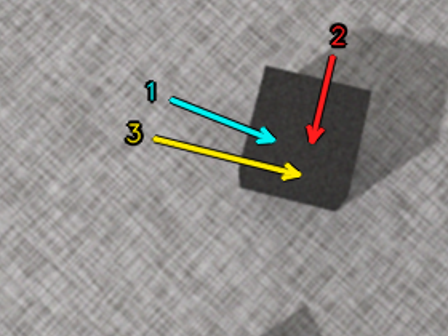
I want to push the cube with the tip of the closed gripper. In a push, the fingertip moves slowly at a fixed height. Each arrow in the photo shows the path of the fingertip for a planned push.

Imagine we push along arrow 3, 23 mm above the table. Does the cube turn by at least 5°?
Yes
